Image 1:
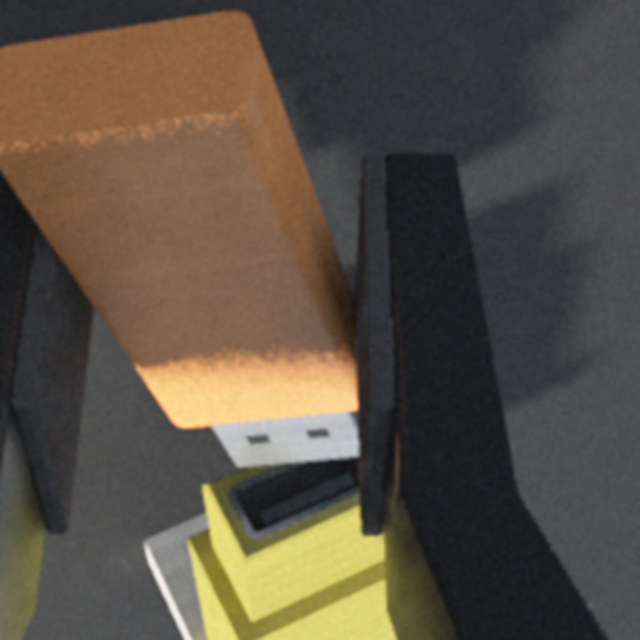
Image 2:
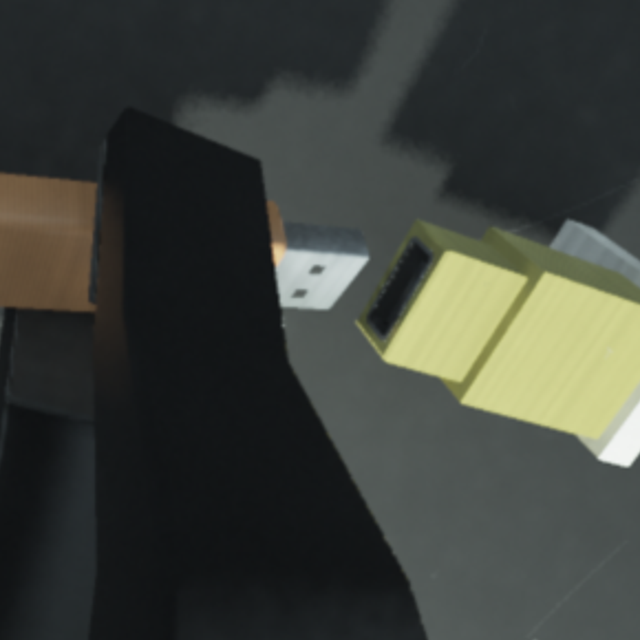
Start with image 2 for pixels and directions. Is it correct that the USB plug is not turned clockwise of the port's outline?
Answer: No
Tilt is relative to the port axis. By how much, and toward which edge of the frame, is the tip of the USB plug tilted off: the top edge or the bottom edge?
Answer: 12° toward the top edge
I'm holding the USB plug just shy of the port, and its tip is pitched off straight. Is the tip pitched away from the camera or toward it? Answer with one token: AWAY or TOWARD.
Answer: TOWARD
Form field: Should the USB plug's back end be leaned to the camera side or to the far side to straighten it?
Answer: The back end should be leaned 4° to the camera side.
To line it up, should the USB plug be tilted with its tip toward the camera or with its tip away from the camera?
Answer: Tilt it 4° with its tip away from the camera.
